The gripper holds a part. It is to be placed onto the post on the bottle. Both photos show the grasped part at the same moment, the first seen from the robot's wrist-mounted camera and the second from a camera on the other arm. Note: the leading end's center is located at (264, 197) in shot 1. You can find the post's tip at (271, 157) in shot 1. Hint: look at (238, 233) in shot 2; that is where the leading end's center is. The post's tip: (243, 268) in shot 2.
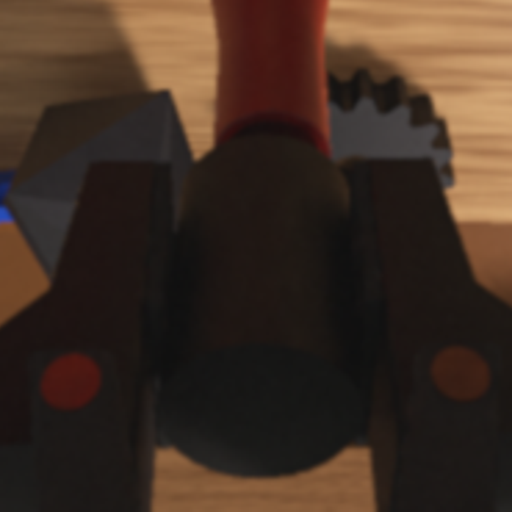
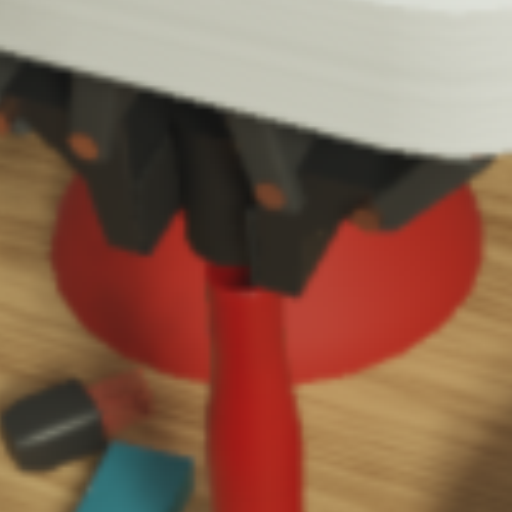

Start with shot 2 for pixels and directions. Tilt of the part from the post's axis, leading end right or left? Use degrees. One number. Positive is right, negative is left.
1
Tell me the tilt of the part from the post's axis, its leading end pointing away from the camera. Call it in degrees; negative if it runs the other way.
-1
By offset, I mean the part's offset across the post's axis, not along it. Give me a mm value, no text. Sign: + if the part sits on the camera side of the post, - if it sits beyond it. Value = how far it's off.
-1
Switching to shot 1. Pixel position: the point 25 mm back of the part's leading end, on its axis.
(259, 408)
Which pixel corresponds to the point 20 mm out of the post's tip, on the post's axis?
(272, 304)
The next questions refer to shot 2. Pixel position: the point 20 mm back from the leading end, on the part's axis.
(230, 133)
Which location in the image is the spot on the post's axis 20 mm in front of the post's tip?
(237, 171)
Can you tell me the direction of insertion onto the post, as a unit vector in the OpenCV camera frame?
[0.02, 0.68, 0.74]
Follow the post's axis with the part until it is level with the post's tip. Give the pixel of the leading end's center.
(240, 265)
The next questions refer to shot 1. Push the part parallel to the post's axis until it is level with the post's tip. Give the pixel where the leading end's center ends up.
(264, 153)
